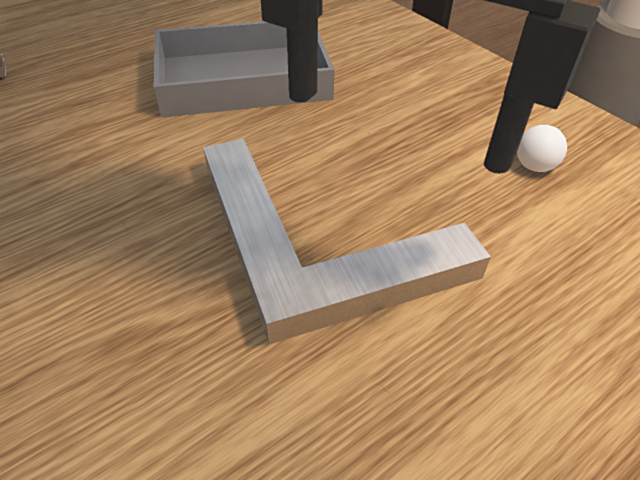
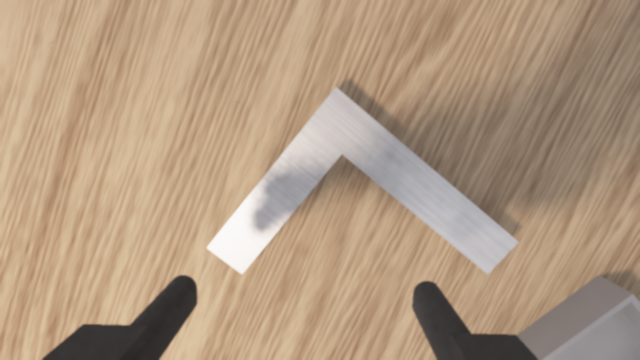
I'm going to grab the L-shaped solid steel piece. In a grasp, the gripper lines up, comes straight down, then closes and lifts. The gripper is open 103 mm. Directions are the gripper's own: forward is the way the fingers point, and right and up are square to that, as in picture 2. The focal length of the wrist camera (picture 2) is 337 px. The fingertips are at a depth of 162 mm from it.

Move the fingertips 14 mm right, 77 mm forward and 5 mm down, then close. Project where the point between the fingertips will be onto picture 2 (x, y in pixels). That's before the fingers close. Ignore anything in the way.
[329, 247]

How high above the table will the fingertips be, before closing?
10 mm

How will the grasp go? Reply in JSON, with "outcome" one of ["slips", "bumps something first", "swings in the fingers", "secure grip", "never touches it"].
{"outcome": "bumps something first"}
